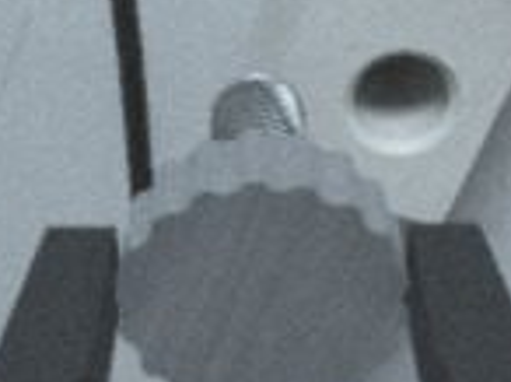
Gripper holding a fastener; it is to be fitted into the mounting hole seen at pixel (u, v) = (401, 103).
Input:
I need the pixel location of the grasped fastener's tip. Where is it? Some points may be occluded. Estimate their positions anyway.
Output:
[257, 113]
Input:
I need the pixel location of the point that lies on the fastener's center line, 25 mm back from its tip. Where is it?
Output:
[259, 191]
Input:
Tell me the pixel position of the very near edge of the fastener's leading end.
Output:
[251, 74]
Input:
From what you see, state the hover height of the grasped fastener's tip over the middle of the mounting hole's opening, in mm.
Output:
1.4 mm
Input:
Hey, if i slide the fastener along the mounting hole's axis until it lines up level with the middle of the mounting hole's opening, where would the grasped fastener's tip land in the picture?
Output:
[257, 109]
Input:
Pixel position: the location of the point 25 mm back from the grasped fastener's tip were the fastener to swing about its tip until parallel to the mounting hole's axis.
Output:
[258, 190]
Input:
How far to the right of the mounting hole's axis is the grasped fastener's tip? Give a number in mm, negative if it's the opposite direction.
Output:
-24.2
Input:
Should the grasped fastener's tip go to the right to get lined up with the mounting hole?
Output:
Yes
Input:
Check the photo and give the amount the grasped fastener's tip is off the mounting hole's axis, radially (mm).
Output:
24.3 mm
